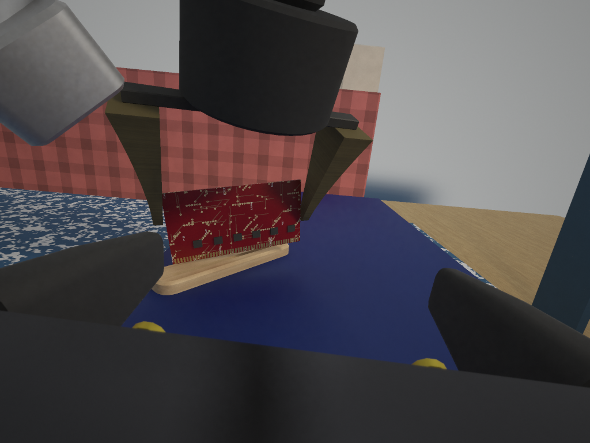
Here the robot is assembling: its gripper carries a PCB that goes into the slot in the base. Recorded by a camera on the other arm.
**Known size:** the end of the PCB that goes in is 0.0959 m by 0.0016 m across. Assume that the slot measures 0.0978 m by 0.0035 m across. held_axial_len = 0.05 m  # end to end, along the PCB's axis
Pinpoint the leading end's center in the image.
(241, 251)

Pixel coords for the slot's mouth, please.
(235, 256)

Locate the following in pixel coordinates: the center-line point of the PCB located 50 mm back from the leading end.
(236, 186)

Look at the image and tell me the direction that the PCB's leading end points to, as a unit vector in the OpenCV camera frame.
[-0.01, 0.92, 0.39]

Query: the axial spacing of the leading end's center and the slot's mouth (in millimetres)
5.5 mm

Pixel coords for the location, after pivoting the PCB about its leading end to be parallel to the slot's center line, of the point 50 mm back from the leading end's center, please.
(243, 185)

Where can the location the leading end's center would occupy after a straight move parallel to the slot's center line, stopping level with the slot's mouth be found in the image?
(241, 258)

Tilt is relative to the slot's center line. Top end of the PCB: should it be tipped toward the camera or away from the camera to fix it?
away

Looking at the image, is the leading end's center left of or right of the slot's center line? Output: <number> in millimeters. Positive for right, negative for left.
4.4

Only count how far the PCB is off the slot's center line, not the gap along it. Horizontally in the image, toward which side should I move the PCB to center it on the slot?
The left.

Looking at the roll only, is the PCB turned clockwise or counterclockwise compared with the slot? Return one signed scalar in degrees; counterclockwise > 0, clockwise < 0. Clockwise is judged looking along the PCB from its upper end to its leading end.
-24.2

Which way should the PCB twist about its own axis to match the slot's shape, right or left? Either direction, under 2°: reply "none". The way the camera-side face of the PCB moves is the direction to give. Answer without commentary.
Right

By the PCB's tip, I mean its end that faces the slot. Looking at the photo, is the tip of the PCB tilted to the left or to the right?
To the right.

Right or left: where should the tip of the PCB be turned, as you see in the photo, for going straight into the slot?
left
